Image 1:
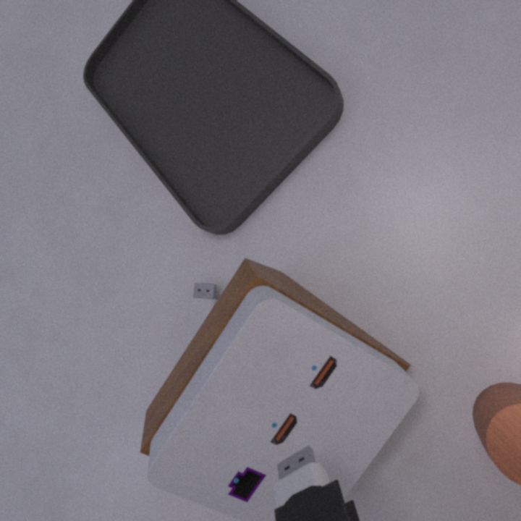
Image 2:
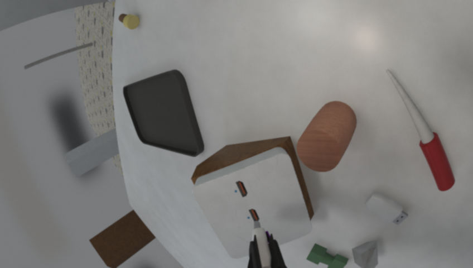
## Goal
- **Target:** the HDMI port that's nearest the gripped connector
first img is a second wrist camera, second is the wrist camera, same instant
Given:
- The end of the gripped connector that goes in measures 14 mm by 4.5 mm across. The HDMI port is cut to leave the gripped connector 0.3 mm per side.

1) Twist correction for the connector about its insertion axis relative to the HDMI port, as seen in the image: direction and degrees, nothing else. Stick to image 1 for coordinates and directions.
counterclockwise 19°
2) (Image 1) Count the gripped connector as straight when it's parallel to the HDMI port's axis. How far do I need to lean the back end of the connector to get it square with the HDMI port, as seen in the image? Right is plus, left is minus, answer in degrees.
8°
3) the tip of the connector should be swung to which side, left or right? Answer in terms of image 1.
left
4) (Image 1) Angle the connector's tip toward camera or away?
away
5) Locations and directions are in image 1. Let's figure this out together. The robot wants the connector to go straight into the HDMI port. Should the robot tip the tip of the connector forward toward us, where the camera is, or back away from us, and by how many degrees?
Back away from us, 6 degrees.
